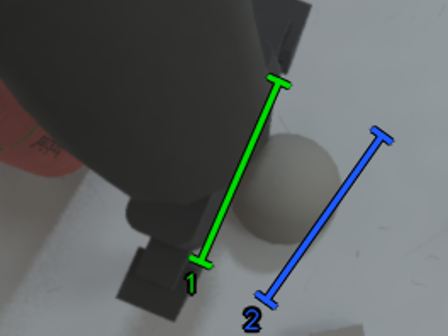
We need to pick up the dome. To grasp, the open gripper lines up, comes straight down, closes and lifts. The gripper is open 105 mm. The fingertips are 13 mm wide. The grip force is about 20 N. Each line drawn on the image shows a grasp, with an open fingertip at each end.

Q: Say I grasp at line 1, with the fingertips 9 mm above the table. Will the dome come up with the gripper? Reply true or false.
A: false
